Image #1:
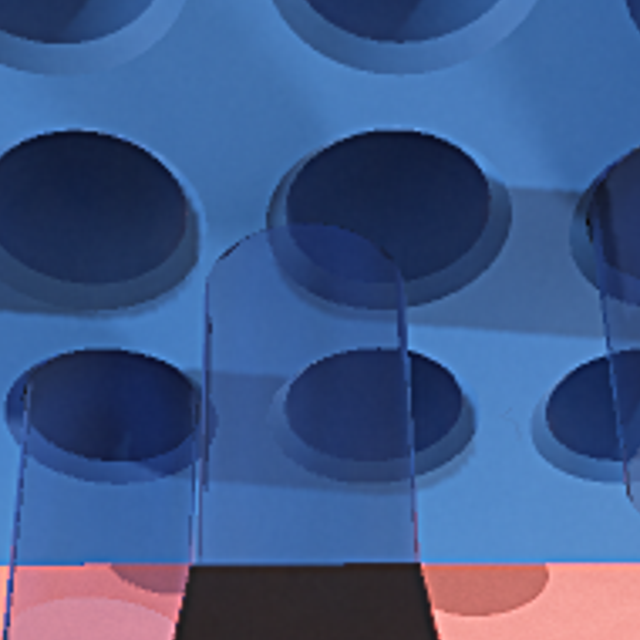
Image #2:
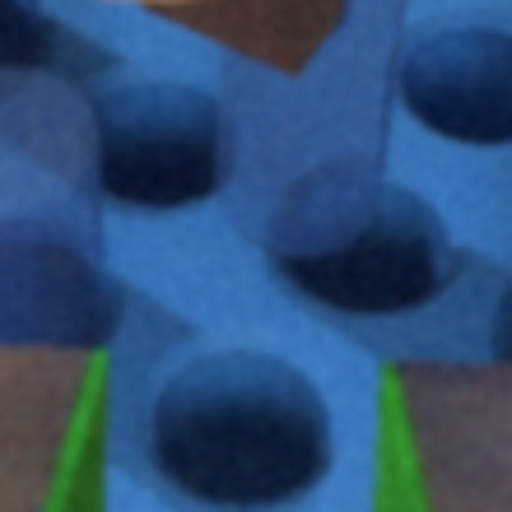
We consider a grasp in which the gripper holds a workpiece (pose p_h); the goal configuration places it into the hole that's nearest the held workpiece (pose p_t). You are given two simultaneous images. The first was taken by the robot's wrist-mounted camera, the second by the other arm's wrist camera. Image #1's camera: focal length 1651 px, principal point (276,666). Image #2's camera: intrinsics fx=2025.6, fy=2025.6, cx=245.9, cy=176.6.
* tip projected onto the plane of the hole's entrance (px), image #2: (296,223)
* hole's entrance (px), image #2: (368,234)
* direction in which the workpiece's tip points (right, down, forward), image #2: [-0.03, 0.61, 0.79]
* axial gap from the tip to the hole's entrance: 5.3 mm
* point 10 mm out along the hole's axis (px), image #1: (392,305)
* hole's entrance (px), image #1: (388,224)
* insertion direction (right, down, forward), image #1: [0.00, -0.86, 0.51]
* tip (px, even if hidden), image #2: (298,195)
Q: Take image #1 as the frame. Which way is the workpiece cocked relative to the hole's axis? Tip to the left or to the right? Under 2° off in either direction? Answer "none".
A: none
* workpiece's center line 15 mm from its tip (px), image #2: (305,109)
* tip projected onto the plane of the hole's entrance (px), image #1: (304,248)
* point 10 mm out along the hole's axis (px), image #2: (375,180)
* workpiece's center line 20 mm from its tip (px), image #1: (306,462)
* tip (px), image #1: (304,289)
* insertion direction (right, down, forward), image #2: [-0.03, 0.61, 0.79]
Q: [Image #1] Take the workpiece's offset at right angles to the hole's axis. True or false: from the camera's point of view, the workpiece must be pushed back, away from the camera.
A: False
